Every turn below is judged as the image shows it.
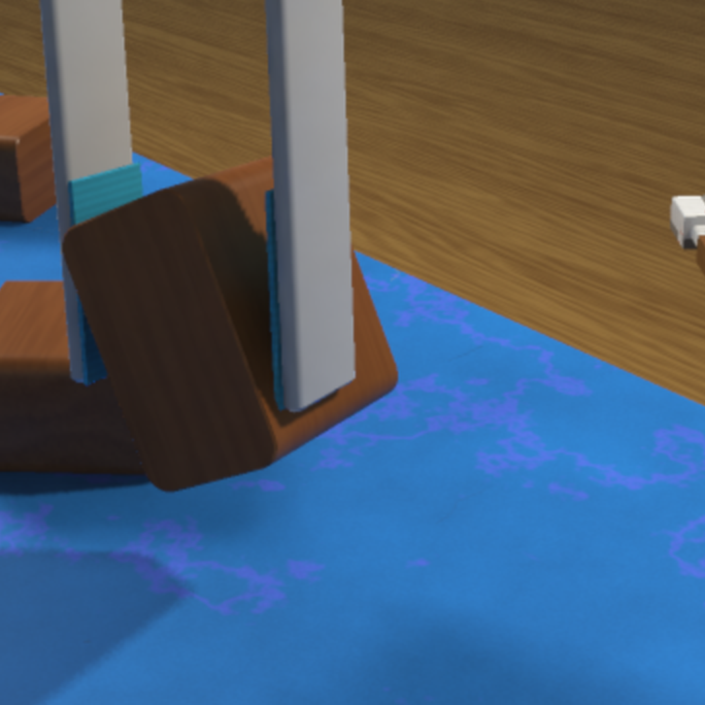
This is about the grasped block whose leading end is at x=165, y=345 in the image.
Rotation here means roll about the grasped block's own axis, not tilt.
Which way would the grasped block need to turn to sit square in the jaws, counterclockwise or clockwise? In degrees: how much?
Clockwise, 21°
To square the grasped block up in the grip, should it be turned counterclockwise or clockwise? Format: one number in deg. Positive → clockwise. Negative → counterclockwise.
21
